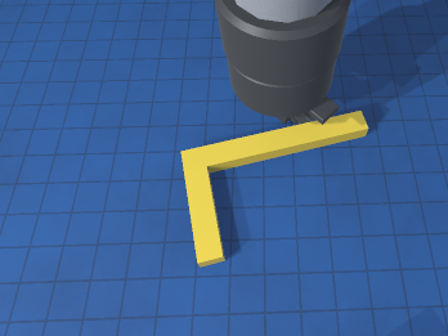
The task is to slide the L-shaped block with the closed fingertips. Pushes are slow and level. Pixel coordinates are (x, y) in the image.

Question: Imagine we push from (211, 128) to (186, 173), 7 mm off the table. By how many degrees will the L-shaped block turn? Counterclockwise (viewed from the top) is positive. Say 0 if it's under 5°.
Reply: 18
